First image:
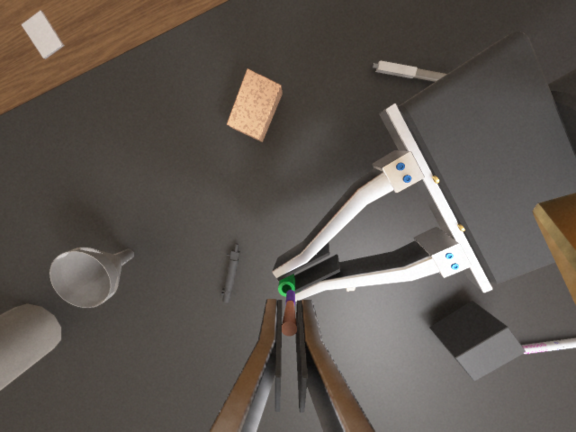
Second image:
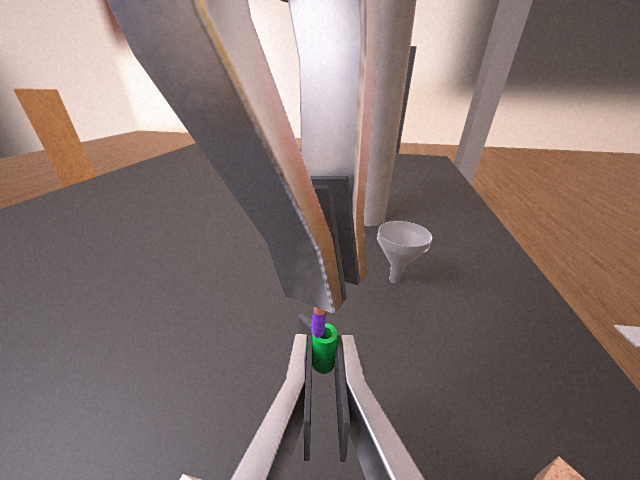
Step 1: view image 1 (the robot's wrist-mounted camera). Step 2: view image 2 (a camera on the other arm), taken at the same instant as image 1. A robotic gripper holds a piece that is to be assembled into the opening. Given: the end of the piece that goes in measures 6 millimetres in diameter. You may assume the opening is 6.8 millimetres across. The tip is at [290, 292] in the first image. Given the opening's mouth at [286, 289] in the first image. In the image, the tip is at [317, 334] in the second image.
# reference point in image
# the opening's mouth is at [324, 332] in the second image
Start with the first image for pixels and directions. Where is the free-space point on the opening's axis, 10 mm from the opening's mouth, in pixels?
[286, 296]
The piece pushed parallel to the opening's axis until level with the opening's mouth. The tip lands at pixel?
[290, 291]
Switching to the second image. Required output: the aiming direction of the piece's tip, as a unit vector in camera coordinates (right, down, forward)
[-0.06, 0.84, 0.54]
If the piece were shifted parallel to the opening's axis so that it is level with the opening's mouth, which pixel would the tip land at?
[317, 335]
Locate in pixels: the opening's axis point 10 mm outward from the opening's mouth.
[325, 318]
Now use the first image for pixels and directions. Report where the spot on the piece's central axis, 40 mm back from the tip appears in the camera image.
[289, 327]
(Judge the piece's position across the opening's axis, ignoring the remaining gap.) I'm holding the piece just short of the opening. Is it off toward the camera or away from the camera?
It's off away from the camera.
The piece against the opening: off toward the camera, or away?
away
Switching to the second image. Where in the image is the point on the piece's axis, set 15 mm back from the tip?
[319, 312]
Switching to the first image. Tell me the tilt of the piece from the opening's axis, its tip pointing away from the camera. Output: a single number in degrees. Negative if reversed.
2
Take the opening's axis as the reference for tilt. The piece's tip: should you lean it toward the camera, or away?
toward
